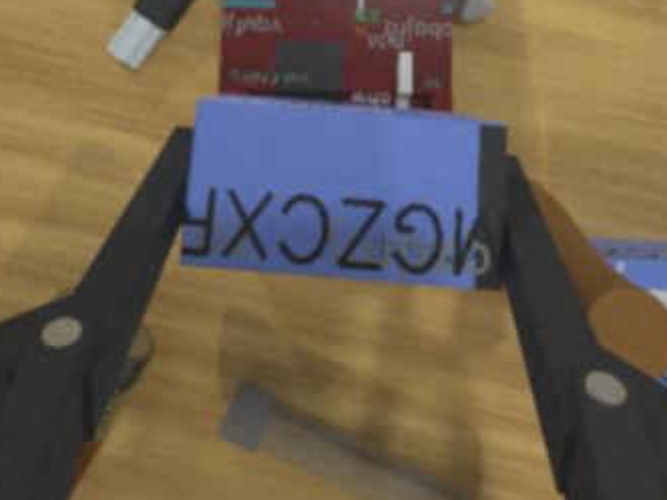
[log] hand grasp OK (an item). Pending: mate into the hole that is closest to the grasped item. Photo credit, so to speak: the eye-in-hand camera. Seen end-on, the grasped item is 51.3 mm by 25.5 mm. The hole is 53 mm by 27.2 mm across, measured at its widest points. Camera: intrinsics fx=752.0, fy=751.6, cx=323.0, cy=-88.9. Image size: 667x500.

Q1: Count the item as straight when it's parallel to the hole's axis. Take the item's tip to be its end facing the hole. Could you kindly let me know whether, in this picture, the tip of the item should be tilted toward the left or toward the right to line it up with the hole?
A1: The tip should be tilted toward the right.

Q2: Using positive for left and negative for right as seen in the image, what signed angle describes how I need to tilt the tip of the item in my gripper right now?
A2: -2°

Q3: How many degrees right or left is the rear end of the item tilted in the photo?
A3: 2° right.

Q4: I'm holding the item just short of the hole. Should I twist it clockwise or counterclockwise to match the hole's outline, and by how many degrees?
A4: Counterclockwise, 3 degrees.

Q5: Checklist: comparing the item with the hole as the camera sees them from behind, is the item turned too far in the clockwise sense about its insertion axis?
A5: Yes

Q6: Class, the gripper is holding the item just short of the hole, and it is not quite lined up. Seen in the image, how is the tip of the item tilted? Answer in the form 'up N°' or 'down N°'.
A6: down 2°
